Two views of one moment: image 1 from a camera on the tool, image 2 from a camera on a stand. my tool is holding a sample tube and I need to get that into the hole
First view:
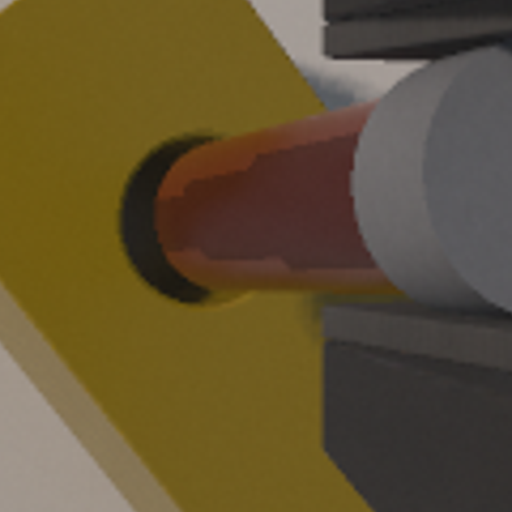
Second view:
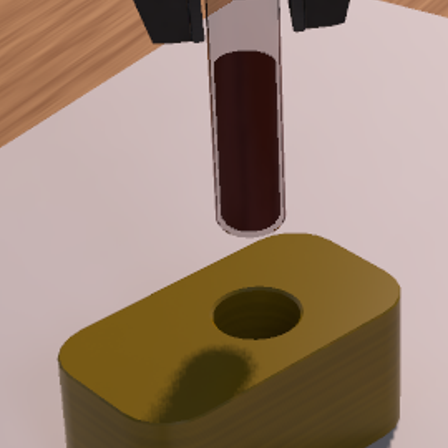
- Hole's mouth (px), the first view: (206, 220)
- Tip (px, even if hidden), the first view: (224, 216)
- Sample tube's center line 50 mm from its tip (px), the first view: (478, 185)
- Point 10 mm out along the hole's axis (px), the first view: (238, 217)
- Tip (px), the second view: (251, 221)
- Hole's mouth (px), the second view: (256, 312)
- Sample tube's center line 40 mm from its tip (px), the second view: (243, 27)
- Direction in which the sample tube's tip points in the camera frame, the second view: [0.00, 0.88, 0.48]
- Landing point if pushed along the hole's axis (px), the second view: (254, 301)
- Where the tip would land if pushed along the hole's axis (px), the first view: (168, 223)

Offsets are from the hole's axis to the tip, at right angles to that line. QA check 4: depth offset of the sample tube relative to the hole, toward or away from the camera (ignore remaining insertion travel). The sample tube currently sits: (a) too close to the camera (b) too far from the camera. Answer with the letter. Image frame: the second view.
b

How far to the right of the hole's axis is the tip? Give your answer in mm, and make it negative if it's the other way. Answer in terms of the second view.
-0.4

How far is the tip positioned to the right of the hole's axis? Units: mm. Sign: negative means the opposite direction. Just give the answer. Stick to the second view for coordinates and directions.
-0.4
